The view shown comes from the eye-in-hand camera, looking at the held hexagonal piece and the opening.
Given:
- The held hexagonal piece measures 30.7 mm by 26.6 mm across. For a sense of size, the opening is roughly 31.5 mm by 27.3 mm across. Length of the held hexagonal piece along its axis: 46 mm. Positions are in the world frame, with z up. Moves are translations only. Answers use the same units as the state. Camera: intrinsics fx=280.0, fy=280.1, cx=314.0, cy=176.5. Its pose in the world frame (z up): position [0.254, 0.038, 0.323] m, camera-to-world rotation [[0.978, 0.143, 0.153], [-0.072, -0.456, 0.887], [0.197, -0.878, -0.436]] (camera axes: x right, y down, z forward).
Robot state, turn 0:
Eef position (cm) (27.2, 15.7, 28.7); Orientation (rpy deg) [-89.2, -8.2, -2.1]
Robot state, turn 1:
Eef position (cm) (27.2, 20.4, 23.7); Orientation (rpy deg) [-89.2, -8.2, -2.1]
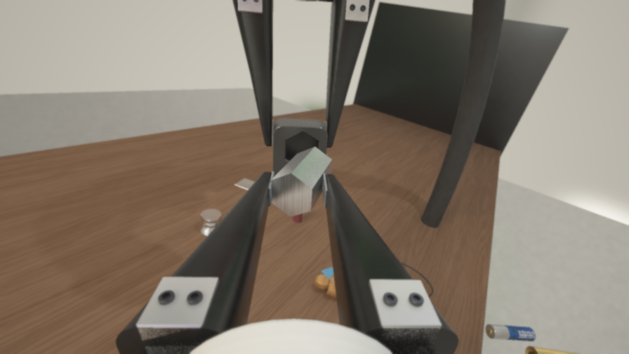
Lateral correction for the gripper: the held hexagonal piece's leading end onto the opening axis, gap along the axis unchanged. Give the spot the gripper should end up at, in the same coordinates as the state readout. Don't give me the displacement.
(26.5, 20.4, 23.8)

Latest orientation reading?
[-89.2, -8.2, -2.1]

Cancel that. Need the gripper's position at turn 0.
(27.2, 15.7, 28.7)
